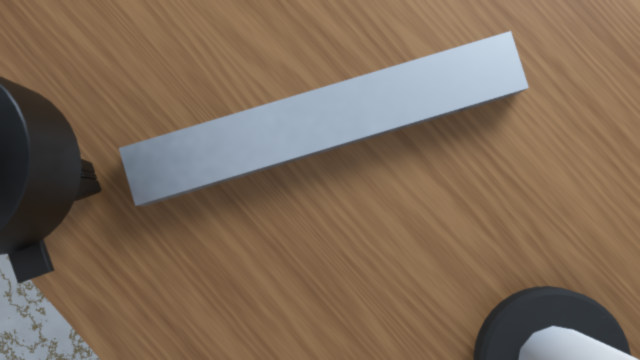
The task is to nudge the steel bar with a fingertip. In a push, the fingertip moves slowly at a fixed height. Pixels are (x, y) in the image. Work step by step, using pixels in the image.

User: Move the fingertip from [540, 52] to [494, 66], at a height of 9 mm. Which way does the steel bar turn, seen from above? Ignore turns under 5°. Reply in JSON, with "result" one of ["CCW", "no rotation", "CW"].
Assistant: Center of mass: [324, 120]
Looking along the push, its line passes 2 mm right of the center of mass.
That leaves almost no lever to turn it.
Answer: {"result": "no rotation"}
